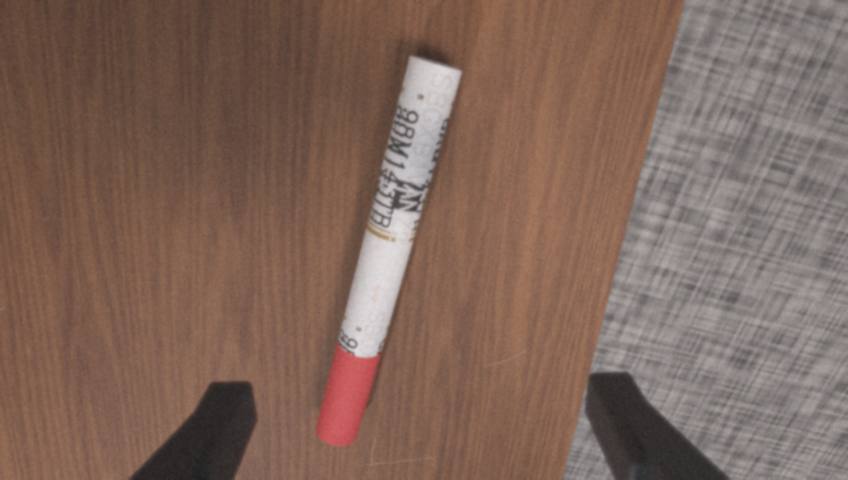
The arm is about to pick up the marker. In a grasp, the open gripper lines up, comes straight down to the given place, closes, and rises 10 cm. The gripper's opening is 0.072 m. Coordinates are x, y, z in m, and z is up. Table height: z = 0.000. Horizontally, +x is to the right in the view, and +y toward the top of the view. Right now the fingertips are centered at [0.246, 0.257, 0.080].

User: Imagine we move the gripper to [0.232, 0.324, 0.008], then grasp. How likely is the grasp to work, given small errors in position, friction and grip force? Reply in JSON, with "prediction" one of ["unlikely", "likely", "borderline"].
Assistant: {"prediction": "borderline"}

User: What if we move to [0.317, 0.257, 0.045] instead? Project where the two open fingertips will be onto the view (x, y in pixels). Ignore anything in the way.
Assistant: [544, 317] and [800, 311]

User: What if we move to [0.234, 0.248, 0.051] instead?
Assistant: [243, 361] and [506, 355]
